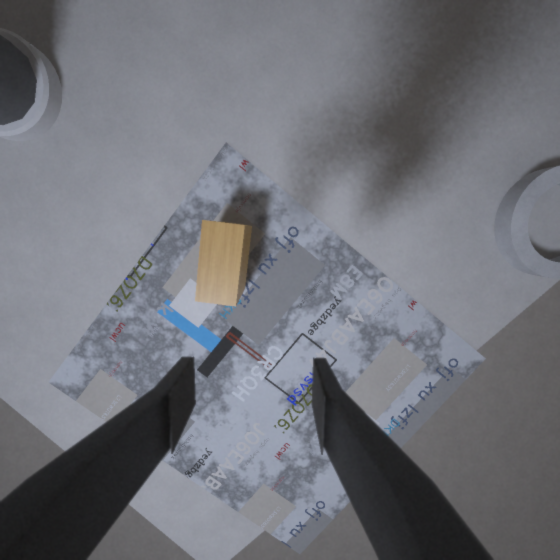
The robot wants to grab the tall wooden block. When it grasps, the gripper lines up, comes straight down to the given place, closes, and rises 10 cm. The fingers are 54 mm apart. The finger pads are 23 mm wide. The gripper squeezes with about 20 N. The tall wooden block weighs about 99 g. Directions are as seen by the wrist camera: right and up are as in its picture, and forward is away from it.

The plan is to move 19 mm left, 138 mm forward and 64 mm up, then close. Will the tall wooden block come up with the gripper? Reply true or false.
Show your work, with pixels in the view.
Open fingertips: (215, 260) and (275, 260)
Their height above the table: 46 mm
Way in: a finger hits the tall wooden block at (207, 249).
Answer: false

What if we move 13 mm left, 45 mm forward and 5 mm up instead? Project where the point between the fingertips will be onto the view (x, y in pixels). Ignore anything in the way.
(237, 349)

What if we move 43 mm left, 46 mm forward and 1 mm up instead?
(188, 356)

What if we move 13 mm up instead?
(253, 351)

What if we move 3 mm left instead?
(246, 381)

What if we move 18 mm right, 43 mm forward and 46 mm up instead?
(289, 280)

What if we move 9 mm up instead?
(253, 361)

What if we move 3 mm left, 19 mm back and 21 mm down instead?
(243, 448)

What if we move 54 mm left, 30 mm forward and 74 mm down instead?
(161, 496)
